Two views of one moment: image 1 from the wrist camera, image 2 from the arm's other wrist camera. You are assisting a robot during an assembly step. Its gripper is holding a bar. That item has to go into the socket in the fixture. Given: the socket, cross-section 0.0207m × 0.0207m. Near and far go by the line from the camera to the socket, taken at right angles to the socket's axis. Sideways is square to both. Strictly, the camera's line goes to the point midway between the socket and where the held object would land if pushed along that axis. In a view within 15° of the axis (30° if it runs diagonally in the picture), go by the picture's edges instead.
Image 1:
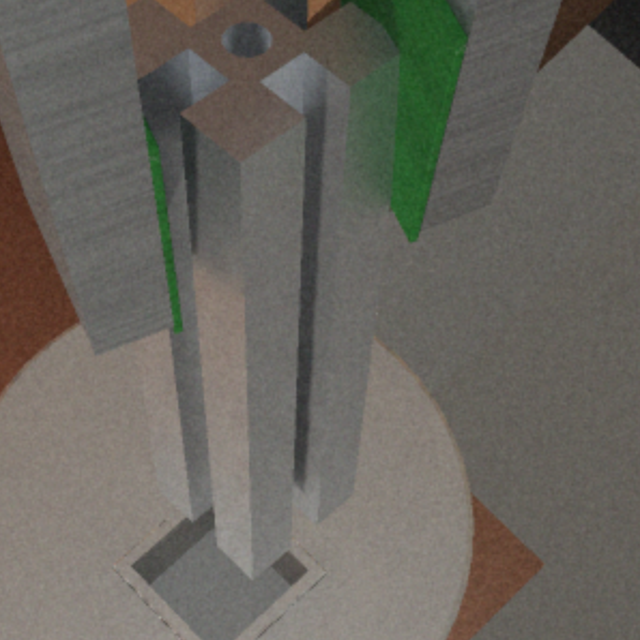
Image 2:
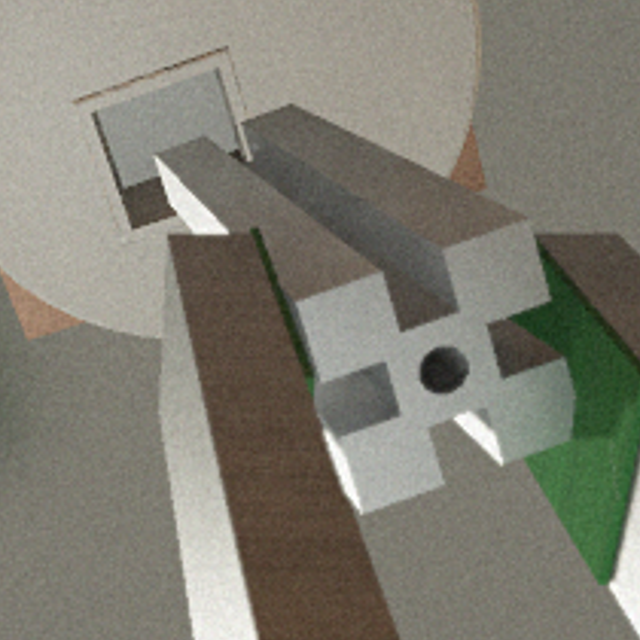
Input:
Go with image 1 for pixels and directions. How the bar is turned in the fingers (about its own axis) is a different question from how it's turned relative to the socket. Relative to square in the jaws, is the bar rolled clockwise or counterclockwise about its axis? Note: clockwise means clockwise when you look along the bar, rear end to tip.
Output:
counterclockwise
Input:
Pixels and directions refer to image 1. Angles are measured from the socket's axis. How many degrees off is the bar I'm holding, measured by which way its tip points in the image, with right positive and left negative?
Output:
2°
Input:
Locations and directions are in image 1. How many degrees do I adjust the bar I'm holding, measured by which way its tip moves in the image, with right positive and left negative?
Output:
-2°
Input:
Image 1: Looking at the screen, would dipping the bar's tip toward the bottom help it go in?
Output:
No
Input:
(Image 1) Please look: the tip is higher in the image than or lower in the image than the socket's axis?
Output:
higher
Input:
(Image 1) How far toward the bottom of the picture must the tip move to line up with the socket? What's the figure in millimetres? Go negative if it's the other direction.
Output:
4.8
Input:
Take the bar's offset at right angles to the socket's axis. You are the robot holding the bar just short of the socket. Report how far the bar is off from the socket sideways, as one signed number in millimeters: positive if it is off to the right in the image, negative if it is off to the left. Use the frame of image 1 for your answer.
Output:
+5.5 mm
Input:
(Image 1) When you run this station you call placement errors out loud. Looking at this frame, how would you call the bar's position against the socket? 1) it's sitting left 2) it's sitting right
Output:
2
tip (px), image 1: [256, 491]
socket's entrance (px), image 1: [220, 568]
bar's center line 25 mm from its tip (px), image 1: [254, 399]
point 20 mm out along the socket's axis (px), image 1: [218, 535]
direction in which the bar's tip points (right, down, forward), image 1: [-0.04, 0.47, 0.88]
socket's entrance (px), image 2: [174, 151]
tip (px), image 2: [244, 196]
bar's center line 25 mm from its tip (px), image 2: [285, 232]
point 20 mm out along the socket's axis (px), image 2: [188, 195]
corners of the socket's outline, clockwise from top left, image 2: [90, 112], [219, 67], [256, 188], [132, 230]
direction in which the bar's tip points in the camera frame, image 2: [-0.06, -0.29, 0.96]
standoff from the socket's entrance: 26.4 mm
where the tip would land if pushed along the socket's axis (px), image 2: [219, 137]
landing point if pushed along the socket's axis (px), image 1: [253, 540]
